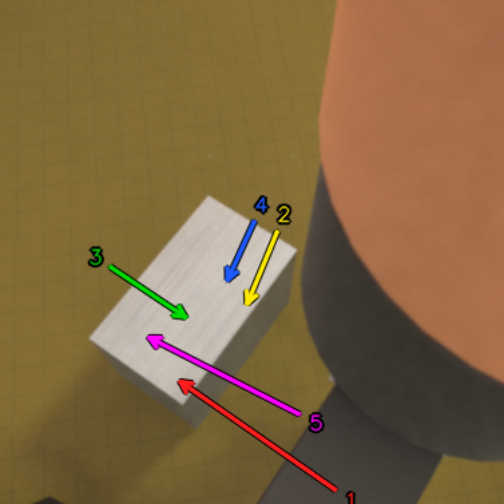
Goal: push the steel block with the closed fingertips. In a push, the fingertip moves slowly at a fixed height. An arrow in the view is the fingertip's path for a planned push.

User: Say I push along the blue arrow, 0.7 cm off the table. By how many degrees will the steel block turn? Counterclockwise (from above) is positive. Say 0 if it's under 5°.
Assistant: 0
